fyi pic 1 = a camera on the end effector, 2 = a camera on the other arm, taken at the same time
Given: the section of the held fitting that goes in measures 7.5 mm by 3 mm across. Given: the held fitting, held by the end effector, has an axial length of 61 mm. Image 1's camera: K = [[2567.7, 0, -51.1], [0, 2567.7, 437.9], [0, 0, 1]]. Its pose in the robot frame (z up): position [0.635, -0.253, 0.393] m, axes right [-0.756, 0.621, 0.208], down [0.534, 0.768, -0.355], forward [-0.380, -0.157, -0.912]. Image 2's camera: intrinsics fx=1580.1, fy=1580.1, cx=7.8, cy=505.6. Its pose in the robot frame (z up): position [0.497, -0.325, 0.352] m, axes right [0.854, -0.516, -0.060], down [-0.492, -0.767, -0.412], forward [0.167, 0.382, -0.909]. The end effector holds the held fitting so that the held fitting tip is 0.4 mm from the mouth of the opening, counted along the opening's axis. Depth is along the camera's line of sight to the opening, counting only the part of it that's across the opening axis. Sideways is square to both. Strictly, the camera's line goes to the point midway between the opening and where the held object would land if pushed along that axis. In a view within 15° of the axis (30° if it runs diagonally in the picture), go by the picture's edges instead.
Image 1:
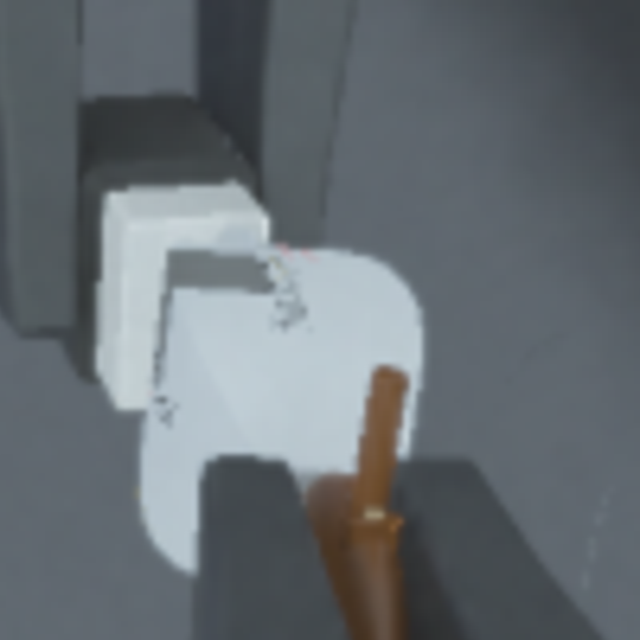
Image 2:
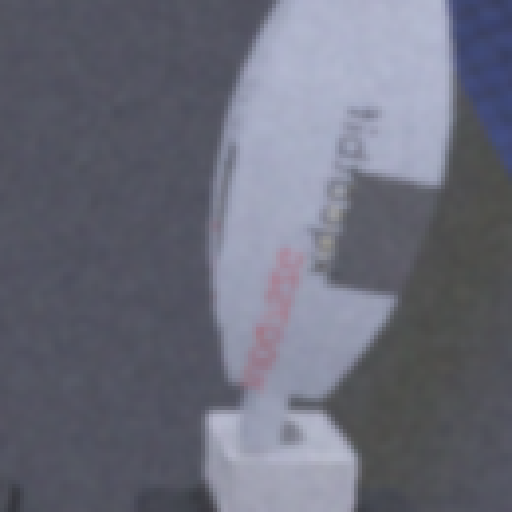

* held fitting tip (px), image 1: [230, 273]
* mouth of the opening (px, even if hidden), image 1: [193, 315]
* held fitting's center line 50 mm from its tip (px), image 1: [342, 607]
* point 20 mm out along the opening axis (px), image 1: [278, 438]
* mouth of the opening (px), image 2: [278, 431]
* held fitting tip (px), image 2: [256, 436]
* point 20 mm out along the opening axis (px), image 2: [291, 202]
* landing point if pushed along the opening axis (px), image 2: [256, 441]
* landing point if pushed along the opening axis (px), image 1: [228, 270]
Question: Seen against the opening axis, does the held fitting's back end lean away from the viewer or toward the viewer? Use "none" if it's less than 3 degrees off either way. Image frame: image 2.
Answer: none
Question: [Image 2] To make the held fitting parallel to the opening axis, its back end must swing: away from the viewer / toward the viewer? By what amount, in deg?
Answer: 0 degrees
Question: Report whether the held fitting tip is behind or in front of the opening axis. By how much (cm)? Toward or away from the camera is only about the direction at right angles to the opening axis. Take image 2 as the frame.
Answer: in front, 0.38 cm
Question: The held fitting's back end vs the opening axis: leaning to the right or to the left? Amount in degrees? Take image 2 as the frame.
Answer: right, 10 degrees
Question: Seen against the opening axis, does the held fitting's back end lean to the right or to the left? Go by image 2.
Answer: right
